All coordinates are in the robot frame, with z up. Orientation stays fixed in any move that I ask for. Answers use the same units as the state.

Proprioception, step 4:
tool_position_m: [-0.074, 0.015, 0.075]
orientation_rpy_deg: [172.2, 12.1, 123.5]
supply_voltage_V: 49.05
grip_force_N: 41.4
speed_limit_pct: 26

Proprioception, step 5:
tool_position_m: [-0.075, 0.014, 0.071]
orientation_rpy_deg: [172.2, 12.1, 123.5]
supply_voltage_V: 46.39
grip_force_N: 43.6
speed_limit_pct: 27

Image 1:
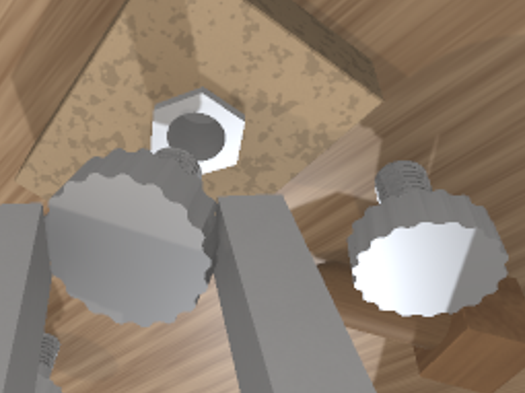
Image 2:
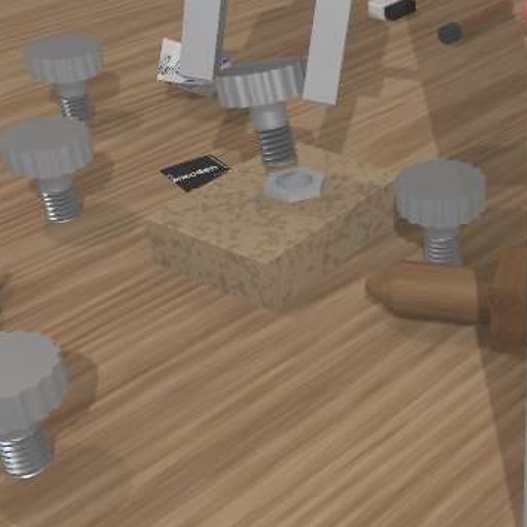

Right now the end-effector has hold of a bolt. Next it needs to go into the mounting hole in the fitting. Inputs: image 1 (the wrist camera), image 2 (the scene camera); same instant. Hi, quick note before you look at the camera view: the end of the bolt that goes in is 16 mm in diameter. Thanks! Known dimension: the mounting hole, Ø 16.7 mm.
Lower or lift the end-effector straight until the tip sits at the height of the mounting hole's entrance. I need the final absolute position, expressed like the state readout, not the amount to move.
[-0.075, 0.014, 0.060]

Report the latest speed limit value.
27%

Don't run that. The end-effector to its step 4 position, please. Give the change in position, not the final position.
[0.001, 0.001, 0.004]
